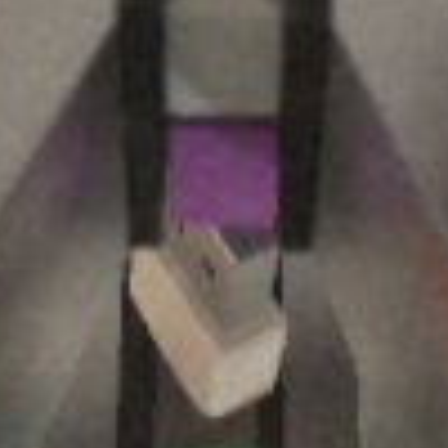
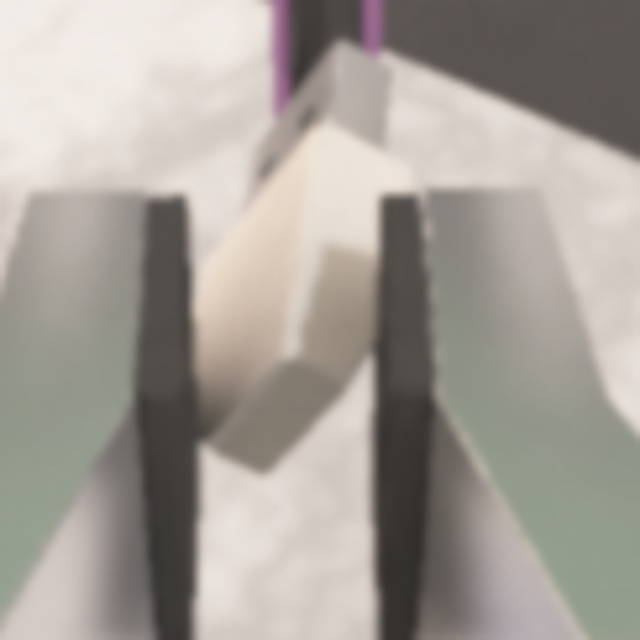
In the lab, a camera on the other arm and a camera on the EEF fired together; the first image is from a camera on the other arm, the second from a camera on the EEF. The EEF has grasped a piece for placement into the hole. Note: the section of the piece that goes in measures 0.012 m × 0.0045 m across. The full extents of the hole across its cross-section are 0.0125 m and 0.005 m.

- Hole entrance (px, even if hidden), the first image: [222, 140]
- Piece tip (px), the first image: [221, 198]
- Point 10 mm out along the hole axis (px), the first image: [221, 208]
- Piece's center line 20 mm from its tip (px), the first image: [204, 314]
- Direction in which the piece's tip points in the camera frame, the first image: [0.08, -0.60, -0.79]
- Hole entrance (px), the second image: [325, 38]
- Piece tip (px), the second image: [323, 108]
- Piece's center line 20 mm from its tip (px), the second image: [293, 300]
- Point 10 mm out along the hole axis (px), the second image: [322, 121]
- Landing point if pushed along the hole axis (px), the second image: [325, 38]
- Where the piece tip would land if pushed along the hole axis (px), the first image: [222, 140]
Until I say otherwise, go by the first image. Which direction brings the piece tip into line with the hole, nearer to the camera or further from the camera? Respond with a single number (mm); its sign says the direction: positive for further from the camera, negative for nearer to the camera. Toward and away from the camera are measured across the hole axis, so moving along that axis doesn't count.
0.0
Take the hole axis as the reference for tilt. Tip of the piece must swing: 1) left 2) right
1
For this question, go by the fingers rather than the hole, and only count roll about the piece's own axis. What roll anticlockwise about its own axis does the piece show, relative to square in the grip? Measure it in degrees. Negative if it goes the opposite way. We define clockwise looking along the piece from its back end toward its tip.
-31
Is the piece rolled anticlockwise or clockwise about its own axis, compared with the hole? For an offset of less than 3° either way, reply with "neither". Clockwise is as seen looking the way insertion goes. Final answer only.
Clockwise
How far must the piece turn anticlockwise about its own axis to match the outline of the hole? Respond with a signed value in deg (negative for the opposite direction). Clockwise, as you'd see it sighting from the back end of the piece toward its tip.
31
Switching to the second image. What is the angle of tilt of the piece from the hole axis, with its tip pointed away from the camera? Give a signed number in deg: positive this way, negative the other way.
0
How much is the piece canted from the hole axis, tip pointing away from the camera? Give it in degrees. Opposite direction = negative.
0
